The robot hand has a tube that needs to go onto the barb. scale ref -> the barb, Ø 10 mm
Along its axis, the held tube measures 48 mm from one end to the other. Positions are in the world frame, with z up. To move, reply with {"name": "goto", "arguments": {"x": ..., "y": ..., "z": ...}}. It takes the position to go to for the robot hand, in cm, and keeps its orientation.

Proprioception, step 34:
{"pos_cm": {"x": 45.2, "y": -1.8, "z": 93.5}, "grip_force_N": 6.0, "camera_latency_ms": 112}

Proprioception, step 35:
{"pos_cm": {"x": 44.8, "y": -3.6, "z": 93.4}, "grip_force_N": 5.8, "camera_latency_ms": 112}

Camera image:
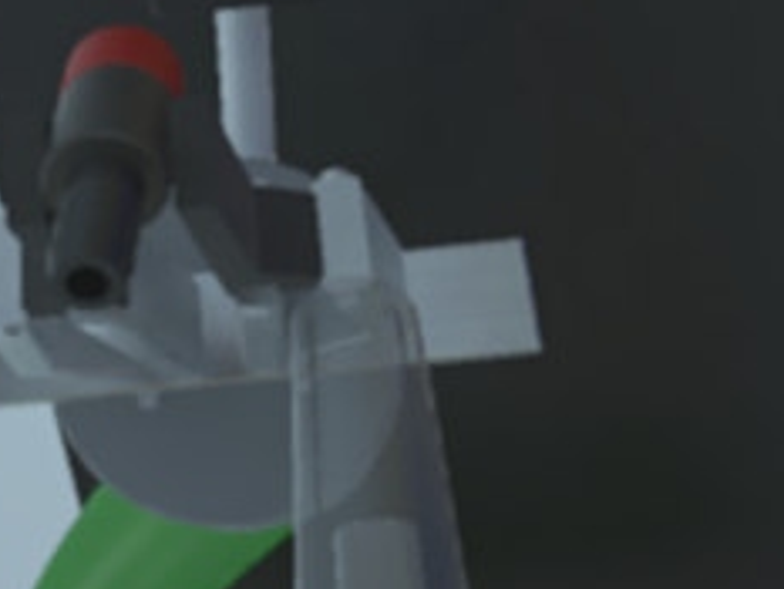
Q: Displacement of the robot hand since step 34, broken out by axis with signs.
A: {"x": -0.4, "y": -1.8, "z": -0.1}
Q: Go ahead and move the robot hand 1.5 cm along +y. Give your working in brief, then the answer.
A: Now at {"x": 44.8, "y": -3.6, "z": 93.4}
Move by {"x": 0.0, "y": 1.5, "z": 0.0}
x: 44.8 + 0.0 = 44.8
y: -3.6 + 1.5 = -2.1
z: 93.4 + 0.0 = 93.4
=> {"name": "goto", "arguments": {"x": 44.8, "y": -2.1, "z": 93.4}}
